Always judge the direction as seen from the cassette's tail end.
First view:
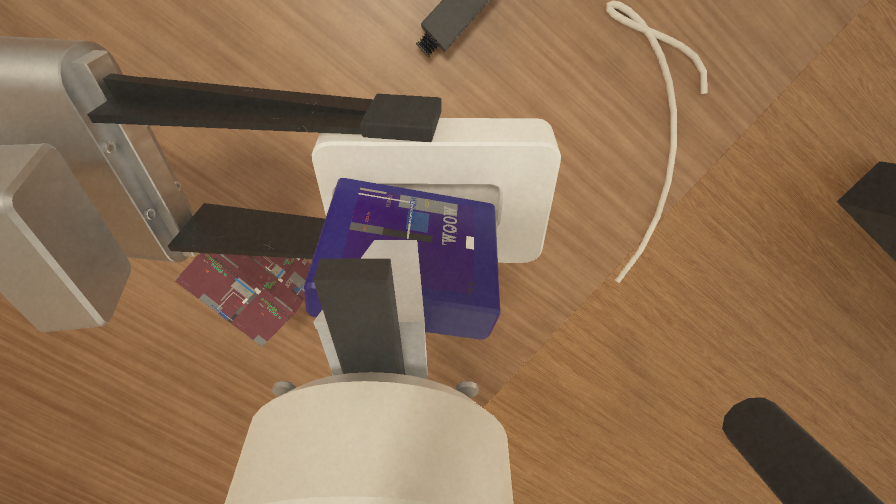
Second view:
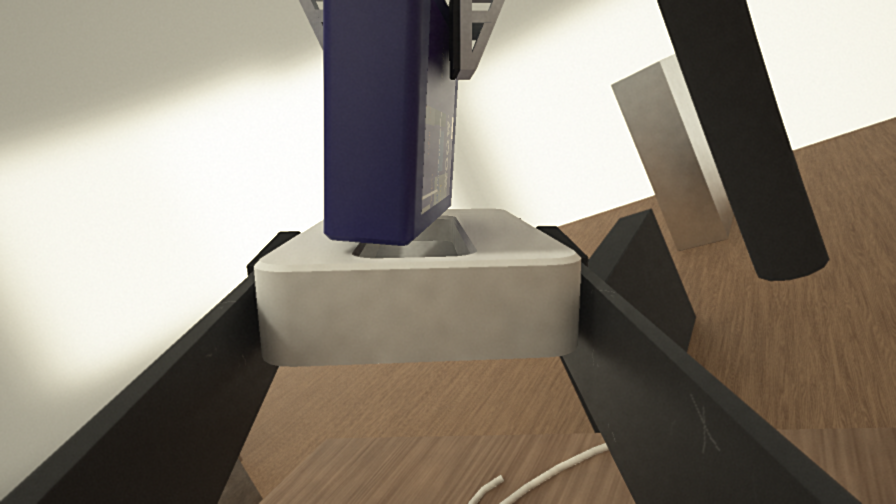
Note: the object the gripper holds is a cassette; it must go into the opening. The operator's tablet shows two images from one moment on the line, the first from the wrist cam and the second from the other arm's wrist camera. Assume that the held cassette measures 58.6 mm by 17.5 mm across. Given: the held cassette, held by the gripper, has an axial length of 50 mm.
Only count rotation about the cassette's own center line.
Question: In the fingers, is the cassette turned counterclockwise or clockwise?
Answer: clockwise
